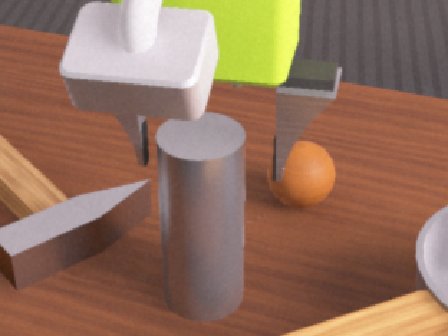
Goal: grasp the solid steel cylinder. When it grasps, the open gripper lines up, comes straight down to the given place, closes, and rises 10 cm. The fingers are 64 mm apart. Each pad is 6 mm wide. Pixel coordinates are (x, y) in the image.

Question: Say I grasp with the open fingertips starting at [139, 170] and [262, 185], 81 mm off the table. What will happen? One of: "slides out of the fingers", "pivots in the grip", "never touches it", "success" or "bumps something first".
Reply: success
